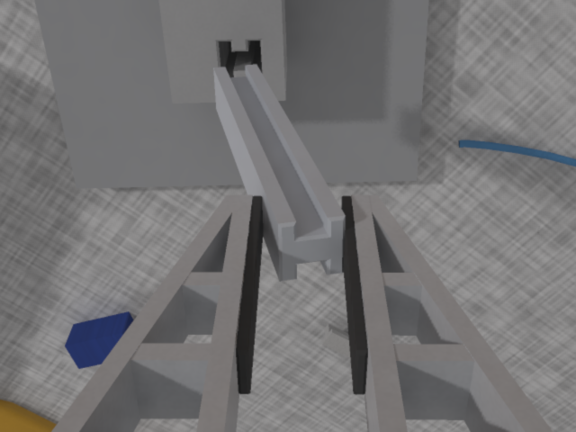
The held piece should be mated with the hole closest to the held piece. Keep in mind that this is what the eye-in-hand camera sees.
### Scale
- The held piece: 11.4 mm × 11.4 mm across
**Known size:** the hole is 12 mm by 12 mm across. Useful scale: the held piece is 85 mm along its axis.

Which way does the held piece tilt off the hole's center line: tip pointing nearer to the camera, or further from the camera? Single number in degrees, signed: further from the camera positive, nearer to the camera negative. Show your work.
Tip at (235, 86)
50 mm back along its center line: (272, 164)
If it were straight, that would be at (217, 179)
The difference has a component of 22.1 px nearer to the camera
At about 4.18 px/mm, that's 22.1 / 4.18 = 5.3 mm
Its back end leans asin(5.3 / 50) = 6° that way, so its tip points further from the camera
Answer: 6
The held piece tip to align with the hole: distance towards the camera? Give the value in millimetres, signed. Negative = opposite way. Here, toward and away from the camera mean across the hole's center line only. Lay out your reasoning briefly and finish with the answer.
Tip at (235, 86), hole at (240, 61)
Gap along the axis ≈ 18.1 mm
Pushed straight in, it lands at (240, 61)
Its miss has a component of 0.1 px nearer to the camera
Scale that way ≈ 3.31 px/mm
Offset = 0.1 / 3.31 = 0.0 mm
Answer: 0.0
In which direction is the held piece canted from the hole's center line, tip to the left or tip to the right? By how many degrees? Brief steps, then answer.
Tip at (235, 86)
50 mm back along its center line: (272, 164)
If it were straight, that would be at (217, 179)
The difference has a component of 50.3 px to the right
At about 4.8 px/mm, that's 50.3 / 4.8 = 10.5 mm
Its back end leans asin(10.5 / 50) = 12° that way, so its tip points to the left
Answer: left, 12°
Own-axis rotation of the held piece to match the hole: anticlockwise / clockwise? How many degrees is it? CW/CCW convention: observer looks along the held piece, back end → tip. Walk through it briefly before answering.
Across its tip, its midline runs from (216, 87) to (255, 84)
Matched to the hole, that would run from (216, 88) to (255, 84)
So it's rolled about 1° clockwise
Answer: anticlockwise, 1°
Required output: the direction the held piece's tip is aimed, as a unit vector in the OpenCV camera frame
[-0.22, -0.48, 0.85]
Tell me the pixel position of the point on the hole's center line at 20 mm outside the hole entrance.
(235, 89)
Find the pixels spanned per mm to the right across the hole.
3.5
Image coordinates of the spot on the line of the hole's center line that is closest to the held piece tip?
(235, 86)
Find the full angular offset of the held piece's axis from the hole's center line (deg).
14°
